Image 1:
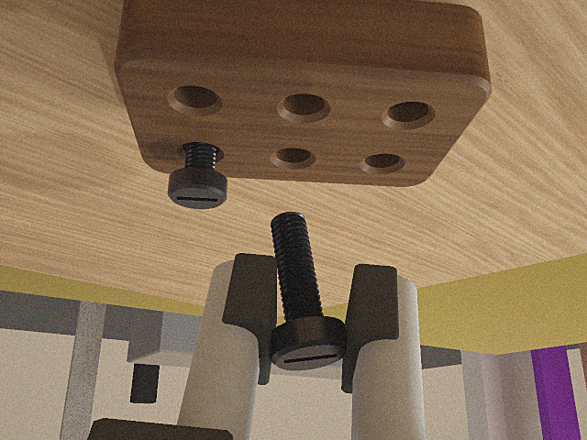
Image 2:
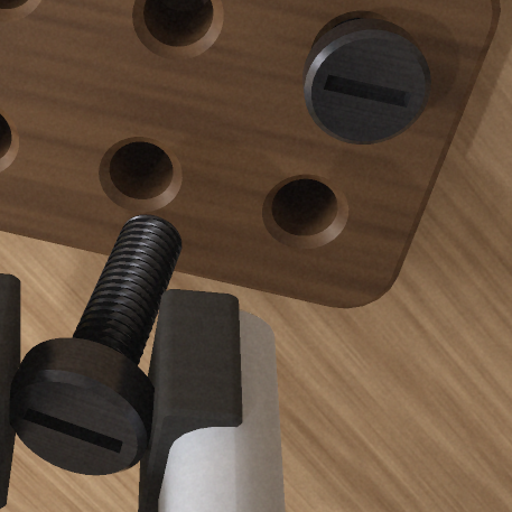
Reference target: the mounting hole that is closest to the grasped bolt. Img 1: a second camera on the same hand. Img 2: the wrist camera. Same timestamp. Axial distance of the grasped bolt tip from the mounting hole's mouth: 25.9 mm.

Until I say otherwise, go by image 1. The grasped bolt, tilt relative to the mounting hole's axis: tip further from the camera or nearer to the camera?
further
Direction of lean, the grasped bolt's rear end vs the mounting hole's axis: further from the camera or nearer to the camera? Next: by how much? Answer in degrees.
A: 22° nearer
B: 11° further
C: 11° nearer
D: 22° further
C
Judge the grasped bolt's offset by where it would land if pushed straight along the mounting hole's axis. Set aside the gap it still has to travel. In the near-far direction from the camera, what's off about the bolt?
It's too far from the camera.
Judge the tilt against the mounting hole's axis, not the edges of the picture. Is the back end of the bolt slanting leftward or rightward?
It slants rightward.
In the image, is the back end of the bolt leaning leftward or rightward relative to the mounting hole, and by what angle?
Rightward, 9°
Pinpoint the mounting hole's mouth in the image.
(303, 109)
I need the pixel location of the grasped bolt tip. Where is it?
(287, 220)
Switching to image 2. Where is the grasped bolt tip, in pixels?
(152, 238)
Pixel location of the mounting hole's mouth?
(140, 175)
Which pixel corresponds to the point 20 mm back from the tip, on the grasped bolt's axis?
(105, 350)
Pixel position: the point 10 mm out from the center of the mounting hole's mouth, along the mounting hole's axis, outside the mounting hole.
(133, 206)
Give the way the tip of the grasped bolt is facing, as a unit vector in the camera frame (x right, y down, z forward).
[0.32, -0.59, 0.74]
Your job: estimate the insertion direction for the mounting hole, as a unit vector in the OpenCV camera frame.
[0.16, -0.46, 0.87]
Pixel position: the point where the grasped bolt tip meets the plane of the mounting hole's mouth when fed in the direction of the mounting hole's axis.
(166, 151)
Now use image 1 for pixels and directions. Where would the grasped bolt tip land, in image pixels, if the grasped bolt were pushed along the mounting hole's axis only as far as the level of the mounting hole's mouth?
(289, 119)
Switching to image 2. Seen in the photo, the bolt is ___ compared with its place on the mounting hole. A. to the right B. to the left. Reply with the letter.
A
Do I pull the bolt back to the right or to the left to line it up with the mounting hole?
left
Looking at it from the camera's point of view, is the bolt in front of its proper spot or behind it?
front
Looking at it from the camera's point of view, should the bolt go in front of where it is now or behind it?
behind
